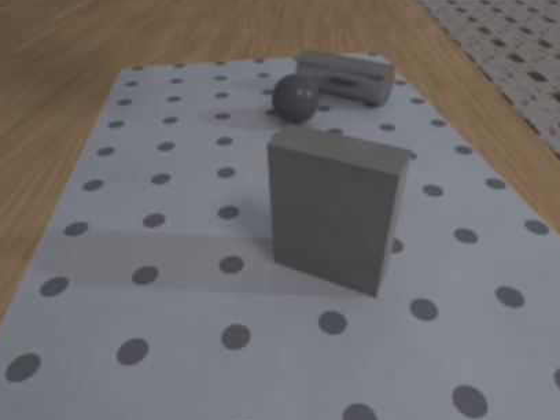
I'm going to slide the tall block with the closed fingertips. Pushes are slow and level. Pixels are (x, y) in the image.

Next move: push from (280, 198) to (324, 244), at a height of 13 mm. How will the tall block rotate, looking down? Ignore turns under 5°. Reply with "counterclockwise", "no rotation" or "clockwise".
counterclockwise
